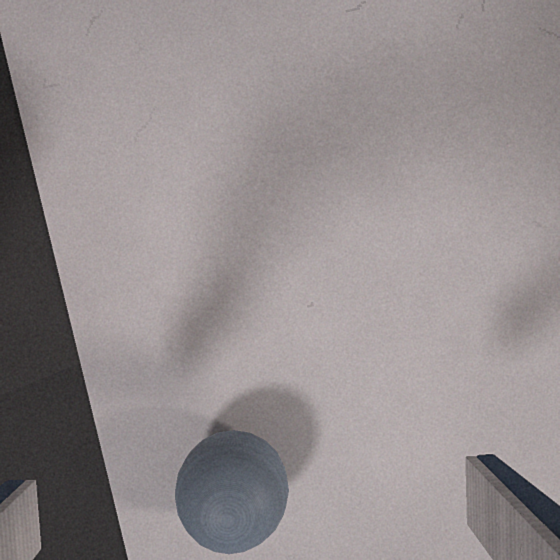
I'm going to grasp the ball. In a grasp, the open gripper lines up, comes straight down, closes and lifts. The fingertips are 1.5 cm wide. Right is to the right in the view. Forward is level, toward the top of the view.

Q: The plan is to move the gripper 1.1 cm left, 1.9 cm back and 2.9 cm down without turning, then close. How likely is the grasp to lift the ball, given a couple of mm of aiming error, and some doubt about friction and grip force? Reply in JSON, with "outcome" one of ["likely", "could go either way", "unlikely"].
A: {"outcome": "could go either way"}

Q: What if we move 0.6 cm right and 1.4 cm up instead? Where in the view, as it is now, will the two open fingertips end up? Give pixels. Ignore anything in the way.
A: (36, 554) and (527, 526)
